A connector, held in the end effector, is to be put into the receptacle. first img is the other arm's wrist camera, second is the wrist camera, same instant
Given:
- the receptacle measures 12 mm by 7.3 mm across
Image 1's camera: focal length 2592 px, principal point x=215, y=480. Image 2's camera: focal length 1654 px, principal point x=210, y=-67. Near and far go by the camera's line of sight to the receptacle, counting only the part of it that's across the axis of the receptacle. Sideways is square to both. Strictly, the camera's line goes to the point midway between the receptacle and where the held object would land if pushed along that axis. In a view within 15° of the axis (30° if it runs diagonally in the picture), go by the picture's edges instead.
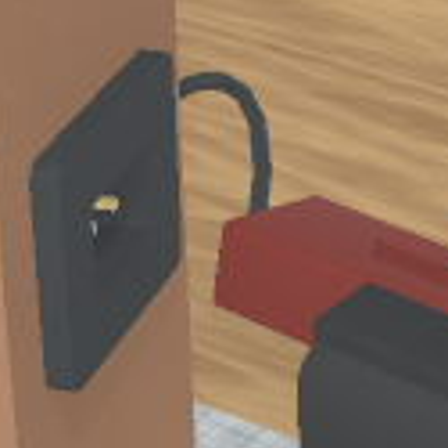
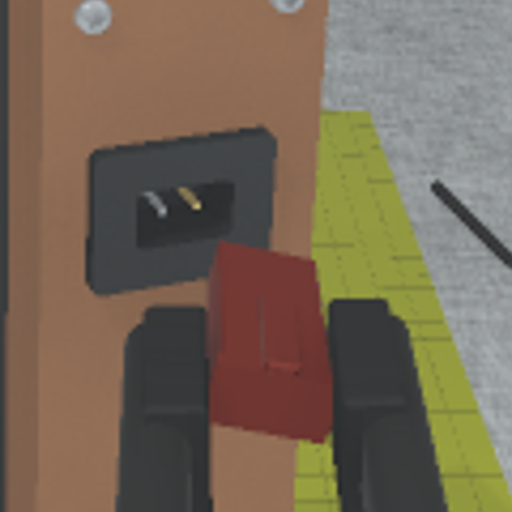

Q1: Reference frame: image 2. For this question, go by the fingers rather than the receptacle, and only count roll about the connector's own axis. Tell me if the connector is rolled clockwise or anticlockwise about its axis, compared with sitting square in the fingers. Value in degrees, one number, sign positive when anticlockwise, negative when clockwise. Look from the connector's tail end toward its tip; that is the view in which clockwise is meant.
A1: -15
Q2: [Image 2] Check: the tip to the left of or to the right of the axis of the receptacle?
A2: Right
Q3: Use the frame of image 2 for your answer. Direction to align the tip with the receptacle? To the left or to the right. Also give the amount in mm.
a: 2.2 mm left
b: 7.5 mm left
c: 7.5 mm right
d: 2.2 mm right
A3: a
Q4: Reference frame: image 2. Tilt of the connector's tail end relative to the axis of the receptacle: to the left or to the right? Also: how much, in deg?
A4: Left, 19 degrees
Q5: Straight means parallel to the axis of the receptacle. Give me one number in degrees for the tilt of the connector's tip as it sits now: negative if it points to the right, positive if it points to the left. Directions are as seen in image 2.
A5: -19°
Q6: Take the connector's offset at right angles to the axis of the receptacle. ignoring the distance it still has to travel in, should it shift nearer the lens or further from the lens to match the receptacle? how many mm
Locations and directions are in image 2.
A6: nearer the lens, 6.8 mm
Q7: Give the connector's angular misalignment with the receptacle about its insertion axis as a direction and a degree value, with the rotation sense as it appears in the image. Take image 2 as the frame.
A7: clockwise 10 deg
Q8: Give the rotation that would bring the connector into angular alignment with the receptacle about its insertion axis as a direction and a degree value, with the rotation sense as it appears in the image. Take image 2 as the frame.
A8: anticlockwise 10 deg
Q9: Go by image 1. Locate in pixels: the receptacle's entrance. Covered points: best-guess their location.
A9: x=124, y=219
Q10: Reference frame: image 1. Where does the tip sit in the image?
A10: x=264, y=248
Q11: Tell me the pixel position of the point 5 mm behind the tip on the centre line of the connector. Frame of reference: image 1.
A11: x=316, y=270
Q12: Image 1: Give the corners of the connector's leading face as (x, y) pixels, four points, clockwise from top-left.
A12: x=221, y=219, x=318, y=192, x=305, y=275, x=209, y=305
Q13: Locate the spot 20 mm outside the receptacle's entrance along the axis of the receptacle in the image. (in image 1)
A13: x=389, y=252
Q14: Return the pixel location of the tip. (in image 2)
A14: x=260, y=274
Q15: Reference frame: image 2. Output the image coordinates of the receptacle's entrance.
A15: x=185, y=215
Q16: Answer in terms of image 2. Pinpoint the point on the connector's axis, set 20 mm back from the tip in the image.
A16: x=269, y=383
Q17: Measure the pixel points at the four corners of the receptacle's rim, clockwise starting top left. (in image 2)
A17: x=137, y=193, x=234, y=179, x=231, y=235, x=135, y=251
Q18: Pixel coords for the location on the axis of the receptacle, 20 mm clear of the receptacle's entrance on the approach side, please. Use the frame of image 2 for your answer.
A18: x=256, y=300
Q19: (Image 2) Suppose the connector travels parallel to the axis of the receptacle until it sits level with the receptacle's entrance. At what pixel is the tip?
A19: x=230, y=238
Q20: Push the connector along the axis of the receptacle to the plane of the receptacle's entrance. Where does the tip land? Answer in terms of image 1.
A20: x=155, y=234
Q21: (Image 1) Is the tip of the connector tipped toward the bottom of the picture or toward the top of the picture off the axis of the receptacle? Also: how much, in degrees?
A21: Up, 13 degrees
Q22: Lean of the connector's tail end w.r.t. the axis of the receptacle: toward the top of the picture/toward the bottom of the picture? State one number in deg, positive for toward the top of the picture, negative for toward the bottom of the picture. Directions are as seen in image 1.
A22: -13
